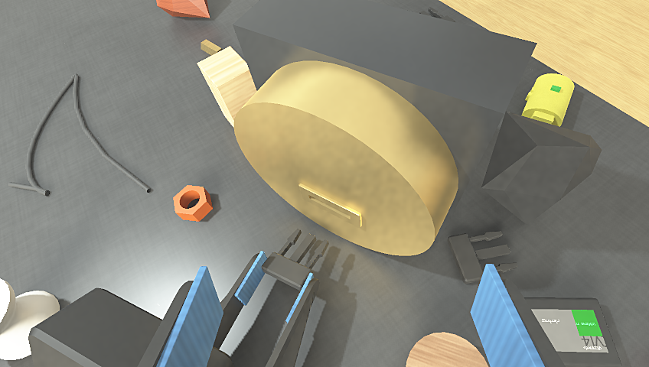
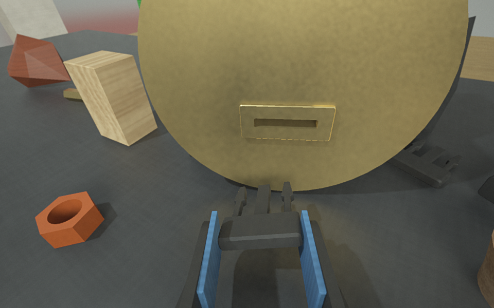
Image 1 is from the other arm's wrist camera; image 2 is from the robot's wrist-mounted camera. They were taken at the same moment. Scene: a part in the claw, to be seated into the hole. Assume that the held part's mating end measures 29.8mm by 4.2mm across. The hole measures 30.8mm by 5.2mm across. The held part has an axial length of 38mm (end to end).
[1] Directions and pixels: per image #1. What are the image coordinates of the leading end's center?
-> (312,236)

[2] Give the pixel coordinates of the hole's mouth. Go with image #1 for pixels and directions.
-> (329,206)

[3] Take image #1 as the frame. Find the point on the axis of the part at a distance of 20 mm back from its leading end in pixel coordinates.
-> (296,257)

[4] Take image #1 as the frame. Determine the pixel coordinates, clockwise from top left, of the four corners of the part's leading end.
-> (297,228), (328,240), (329,244), (298,231)

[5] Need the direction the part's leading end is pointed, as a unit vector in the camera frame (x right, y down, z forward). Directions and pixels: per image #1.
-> [0.52, -0.64, 0.56]

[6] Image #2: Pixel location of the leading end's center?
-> (264,187)

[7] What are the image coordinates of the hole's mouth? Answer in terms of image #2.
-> (285,123)

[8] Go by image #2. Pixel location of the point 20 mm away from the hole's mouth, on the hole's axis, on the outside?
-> (284,148)

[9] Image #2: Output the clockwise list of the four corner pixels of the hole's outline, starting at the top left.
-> (253,118), (318,120), (317,129), (254,127)

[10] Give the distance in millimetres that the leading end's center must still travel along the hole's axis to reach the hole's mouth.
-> 13.1 mm

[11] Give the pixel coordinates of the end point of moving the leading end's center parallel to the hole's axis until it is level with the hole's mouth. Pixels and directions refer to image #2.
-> (266,170)

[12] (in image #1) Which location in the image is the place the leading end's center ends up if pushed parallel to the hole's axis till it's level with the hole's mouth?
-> (322,221)

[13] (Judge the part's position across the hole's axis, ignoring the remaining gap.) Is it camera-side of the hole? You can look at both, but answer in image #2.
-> No.

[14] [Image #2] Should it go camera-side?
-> Yes.

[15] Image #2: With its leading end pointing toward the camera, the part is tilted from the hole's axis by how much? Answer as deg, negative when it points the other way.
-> -11.6

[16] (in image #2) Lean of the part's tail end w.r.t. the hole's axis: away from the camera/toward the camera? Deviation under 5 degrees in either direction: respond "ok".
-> toward

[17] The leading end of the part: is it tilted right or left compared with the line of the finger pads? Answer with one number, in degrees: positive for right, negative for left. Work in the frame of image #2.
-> 6.0

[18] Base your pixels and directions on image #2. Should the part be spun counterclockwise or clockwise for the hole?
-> Clockwise

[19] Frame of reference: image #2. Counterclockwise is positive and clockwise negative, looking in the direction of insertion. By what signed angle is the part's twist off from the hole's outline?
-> +12.2°

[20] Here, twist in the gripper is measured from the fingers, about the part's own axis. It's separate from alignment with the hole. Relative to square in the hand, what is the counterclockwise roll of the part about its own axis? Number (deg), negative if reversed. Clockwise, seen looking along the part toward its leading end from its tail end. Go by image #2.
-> 11.1

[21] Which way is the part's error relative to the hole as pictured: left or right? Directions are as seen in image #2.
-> Left

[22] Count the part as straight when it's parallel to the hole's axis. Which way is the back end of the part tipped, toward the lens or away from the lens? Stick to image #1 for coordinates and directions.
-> Toward the lens

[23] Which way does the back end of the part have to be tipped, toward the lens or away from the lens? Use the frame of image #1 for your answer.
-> Away from the lens

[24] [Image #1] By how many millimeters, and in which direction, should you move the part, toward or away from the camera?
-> 33.1 mm toward the camera

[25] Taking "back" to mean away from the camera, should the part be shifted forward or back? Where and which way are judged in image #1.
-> forward
